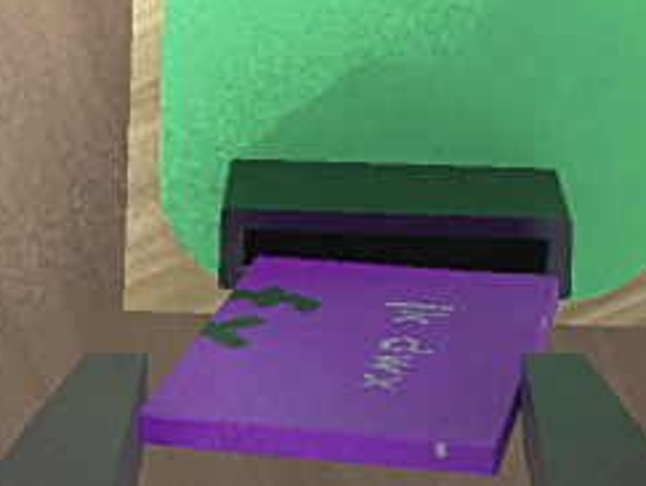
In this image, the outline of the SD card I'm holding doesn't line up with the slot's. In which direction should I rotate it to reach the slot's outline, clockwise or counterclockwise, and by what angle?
Clockwise, 2°.
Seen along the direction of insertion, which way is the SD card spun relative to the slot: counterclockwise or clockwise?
It's spun counterclockwise.
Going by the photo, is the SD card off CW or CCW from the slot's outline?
It's off 2° CCW.
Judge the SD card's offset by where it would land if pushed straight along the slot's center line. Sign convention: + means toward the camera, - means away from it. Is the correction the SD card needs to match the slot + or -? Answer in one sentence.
The correction is +.
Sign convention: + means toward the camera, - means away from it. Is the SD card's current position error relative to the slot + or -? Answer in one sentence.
The error is -.
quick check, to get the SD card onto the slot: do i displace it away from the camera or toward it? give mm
toward the camera, 1 mm
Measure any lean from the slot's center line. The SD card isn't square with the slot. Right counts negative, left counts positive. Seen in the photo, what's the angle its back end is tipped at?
12°
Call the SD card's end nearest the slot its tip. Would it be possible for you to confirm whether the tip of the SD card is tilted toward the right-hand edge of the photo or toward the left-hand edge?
It is tilted toward the right-hand edge.
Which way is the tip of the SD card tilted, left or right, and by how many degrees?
Right, 12 degrees
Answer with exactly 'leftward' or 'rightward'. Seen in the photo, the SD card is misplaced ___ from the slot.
rightward
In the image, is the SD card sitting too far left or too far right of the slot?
Right
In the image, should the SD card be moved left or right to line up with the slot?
Left
